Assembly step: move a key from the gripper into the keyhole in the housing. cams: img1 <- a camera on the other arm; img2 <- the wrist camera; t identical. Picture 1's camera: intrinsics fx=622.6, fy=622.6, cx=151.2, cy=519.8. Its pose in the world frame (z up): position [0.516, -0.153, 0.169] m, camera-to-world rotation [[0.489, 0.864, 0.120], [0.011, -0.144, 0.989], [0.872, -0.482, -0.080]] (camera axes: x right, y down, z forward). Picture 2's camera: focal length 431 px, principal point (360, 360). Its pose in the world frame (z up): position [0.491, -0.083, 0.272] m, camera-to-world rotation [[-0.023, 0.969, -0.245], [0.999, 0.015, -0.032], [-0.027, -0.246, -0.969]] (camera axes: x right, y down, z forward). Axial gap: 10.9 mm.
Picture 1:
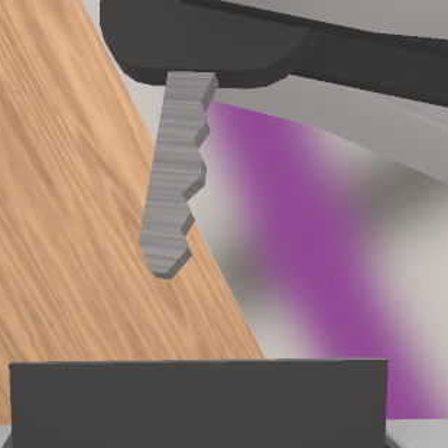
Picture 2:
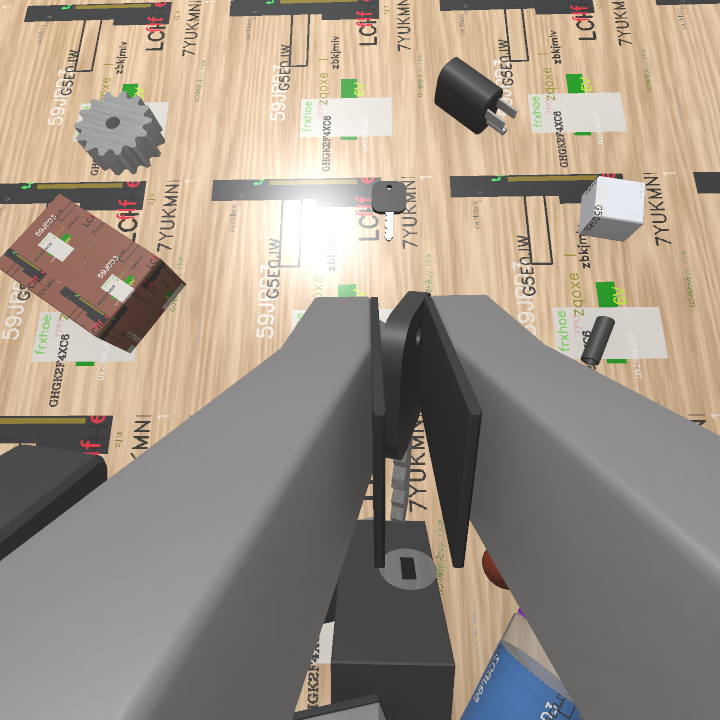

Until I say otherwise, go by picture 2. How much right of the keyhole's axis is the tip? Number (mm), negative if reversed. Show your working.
Tip at (398, 519), keyhole at (408, 568)
Gap along the axis ≈ 10.9 mm
Pushed straight in, it lands at (397, 564)
Its miss has a component of 10.9 px left
Scale that way ≈ 4.8 px/mm
Offset = 10.9 / 4.8 = 2.3 mm
=> -2.3

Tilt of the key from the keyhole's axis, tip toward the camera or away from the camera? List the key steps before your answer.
If it were straight, the key would be seen about 56° from end-on
It's seen about 44° from end-on
Its rear end leans 56 - 44 = 12° toward the camera, so its tip points away from the camera
=> away

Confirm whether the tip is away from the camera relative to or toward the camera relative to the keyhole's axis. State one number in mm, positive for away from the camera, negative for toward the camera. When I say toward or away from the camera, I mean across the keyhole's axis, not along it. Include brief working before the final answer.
Picture 2: tip at (398, 519), keyhole at (408, 568)
Picture 1: tip at (161, 275), keyhole at (169, 372)
Let g be the gap along the axis, d the offset away from picture 2's camera, and s the offset to the right in picture 2
s ≈ -2.3 mm
In picture 2 it looks 8.8 mm out along the axis: 0.77 g + 0.64 d + 0.01 s = 8.8
In picture 1 it looks -0.8 mm across the axis (right is positive): -1.0 d + 0.07 s = -0.8
Solving: g = 10.9 mm, d = 0.6 mm
=> +0.6

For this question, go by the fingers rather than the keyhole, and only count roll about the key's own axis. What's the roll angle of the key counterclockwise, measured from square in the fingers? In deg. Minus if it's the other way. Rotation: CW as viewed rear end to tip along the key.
-17

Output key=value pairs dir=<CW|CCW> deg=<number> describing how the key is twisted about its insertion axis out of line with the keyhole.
dir=CW deg=17

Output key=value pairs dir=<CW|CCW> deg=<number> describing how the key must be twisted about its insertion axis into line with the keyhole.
dir=CCW deg=17

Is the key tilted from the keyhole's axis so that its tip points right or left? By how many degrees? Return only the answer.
left, 1°
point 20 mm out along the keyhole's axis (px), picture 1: (167, 200)
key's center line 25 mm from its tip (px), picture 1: (202, 44)
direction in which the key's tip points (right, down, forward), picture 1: [-0.18, 0.97, 0.14]
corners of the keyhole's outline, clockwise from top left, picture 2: (399, 557), (413, 557), (416, 579), (402, 579)
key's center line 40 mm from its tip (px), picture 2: (408, 339)
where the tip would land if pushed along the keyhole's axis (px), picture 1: (162, 371)

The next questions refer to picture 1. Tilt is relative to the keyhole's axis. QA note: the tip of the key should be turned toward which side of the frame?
Right
